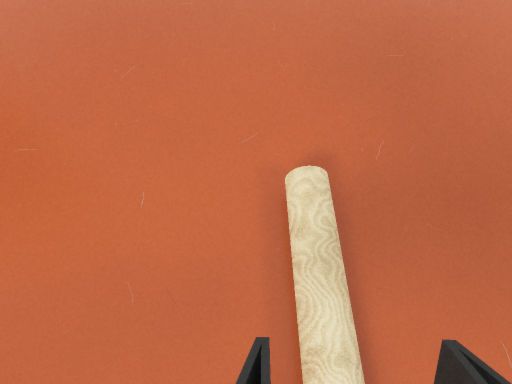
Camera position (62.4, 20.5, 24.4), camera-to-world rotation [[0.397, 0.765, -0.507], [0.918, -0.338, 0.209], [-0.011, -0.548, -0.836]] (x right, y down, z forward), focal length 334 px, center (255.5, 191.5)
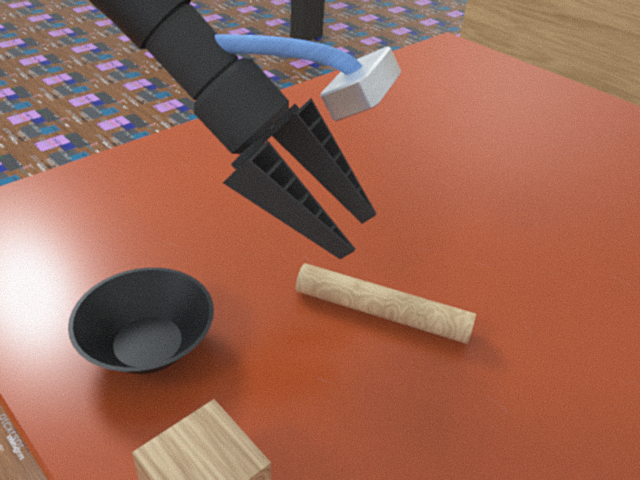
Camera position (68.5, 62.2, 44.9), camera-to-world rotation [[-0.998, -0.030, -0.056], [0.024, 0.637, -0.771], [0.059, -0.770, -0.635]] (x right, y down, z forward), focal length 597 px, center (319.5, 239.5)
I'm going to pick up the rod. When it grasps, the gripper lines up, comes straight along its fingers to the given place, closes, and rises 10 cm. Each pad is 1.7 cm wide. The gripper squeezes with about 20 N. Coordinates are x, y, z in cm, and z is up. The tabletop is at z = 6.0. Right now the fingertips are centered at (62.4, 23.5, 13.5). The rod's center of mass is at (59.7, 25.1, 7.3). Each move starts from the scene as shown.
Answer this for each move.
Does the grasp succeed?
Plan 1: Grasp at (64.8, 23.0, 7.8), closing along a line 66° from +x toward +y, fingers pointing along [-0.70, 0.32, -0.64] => Yes
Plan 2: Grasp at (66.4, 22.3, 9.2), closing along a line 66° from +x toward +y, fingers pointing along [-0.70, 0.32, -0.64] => No
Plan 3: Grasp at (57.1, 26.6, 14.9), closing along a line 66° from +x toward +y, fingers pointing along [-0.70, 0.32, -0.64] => No
